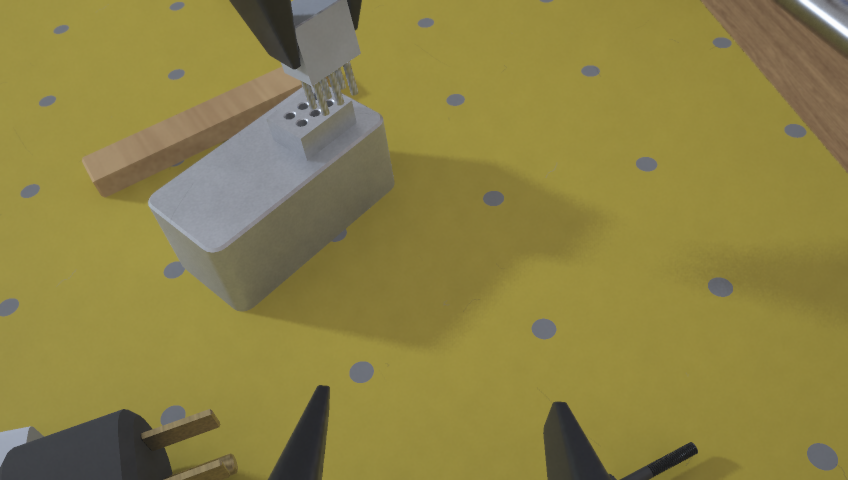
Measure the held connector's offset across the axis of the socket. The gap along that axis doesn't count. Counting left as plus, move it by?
7.2 mm
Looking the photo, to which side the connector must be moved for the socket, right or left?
Left
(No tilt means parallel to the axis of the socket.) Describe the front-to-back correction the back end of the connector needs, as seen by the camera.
Leaning toward the camera
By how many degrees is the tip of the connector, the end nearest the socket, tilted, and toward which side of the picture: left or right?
3° to the right
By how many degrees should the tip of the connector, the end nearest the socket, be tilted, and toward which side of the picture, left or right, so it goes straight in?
3° to the left
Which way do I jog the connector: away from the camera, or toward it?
away
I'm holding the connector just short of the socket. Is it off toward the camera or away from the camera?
It's off toward the camera.
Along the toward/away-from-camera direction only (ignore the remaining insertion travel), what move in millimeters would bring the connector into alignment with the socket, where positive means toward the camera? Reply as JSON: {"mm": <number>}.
{"mm": -12.4}
